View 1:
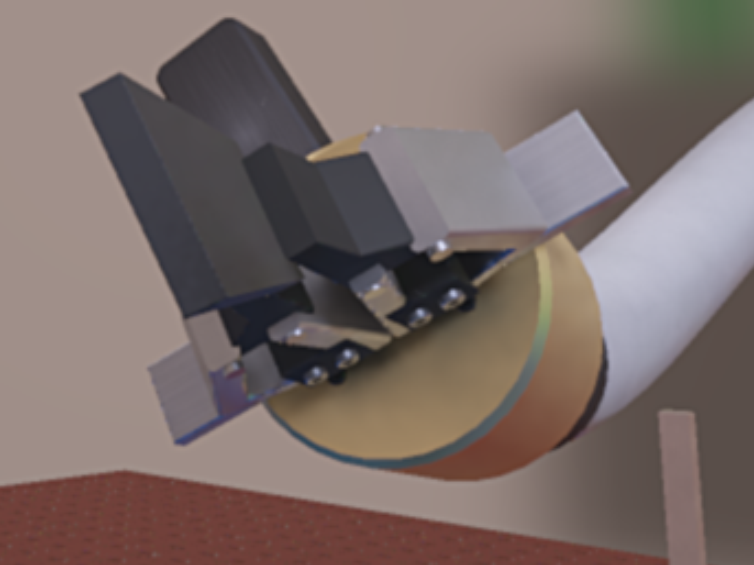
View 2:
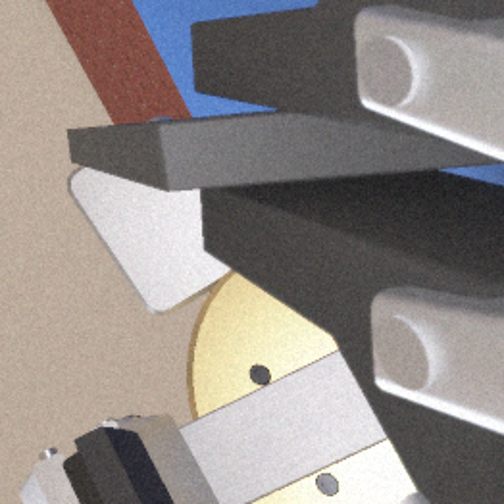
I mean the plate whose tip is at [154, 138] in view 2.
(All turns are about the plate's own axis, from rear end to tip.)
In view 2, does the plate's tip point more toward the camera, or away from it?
away
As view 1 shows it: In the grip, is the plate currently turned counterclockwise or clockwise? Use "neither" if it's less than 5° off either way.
neither
